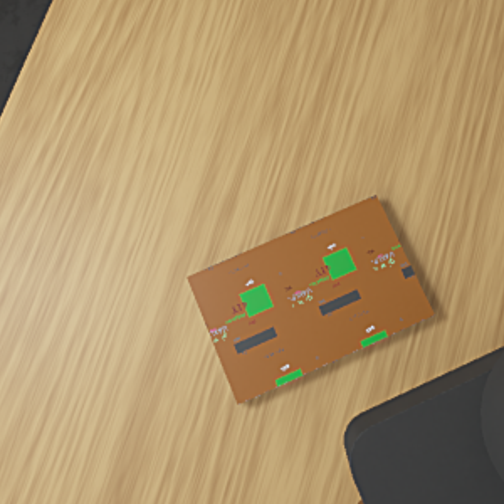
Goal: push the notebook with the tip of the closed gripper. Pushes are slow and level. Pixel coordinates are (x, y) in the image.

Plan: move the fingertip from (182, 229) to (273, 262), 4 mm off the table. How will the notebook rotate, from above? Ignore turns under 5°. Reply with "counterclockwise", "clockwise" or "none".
none
